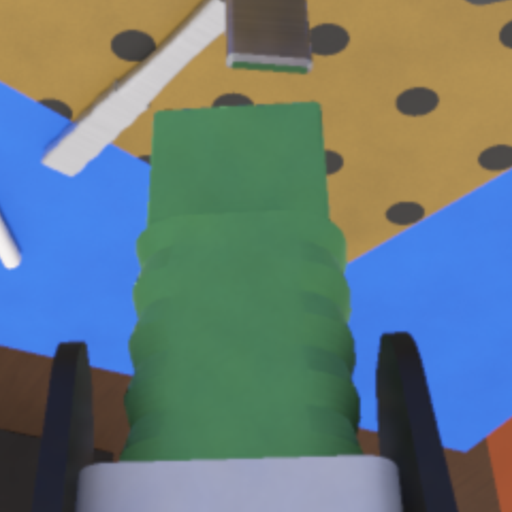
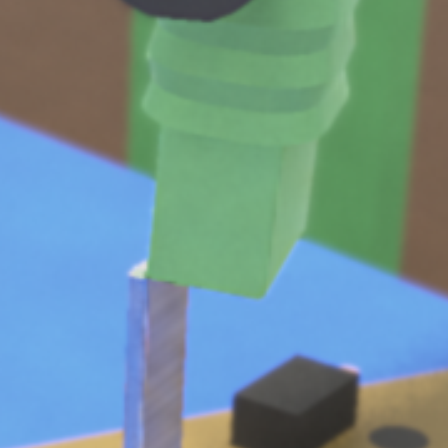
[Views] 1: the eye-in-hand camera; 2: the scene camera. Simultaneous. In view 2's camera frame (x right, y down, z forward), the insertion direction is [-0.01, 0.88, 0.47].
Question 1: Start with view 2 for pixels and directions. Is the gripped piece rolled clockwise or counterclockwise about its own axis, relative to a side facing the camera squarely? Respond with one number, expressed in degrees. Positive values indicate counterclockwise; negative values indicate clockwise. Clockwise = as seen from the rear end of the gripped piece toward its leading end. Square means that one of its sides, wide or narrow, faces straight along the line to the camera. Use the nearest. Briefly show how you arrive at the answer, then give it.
Across its leading end, its midline runs from (170, 241) to (286, 264)
Square to the camera, that would run from (168, 246) to (287, 259)
So it's rolled about 11° clockwise
So: -11
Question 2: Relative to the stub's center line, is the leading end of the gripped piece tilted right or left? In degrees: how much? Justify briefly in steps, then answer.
Leading end at (227, 252)
20 mm back along its center line: (252, 48)
If it were straight, that would be at (239, 45)
The difference has a component of 13.0 px right
At about 11.21 px/mm, that's 13.0 / 11.21 = 1.2 mm
Its rear end leans asin(1.2 / 20) = 3° that way, so its leading end points left
So: Left, 3°
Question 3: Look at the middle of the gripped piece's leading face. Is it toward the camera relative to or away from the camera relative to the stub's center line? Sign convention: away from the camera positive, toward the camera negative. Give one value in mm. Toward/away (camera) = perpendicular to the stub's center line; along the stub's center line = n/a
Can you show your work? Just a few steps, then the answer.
View 2: leading end at (227, 252), stub at (160, 255)
View 1: leading end at (240, 134), stub at (269, 67)
Let g be the gap along the axis, d the offset away from view 2's camera, and s the offset to the right in view 2
s ≈ 6.4 mm
In view 2 it looks 0.5 mm out along the axis: 0.92 g + 0.38 d - 0.01 s = 0.5
In view 1 it looks -3.7 mm across the axis (right is positive): 0.96 d + 0.28 s = -3.7
Solving: g = 3.0 mm, d = -5.7 mm
So: -5.7
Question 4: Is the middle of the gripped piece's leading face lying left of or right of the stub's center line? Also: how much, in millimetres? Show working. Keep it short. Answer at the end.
Leading end at (227, 252), stub at (160, 255)
Gap along the axis ≈ 2.9 mm
Pushed straight on, it lands at (226, 281)
Its miss has a component of 66.7 px right
Scale that way ≈ 10.47 px/mm
Offset = 66.7 / 10.47 = 6.4 mm
So: Right, 6.4 mm
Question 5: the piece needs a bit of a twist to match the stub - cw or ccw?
cw
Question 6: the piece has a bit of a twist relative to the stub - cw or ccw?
ccw
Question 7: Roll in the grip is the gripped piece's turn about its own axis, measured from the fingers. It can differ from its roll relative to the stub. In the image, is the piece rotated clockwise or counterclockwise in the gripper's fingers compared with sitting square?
counterclockwise
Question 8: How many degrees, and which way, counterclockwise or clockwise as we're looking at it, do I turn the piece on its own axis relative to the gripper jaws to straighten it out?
6 degrees clockwise
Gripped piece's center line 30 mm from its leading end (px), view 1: (243, 402)
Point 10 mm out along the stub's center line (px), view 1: (273, 138)
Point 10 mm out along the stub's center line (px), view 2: (164, 157)
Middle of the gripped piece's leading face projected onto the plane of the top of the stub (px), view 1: (240, 115)
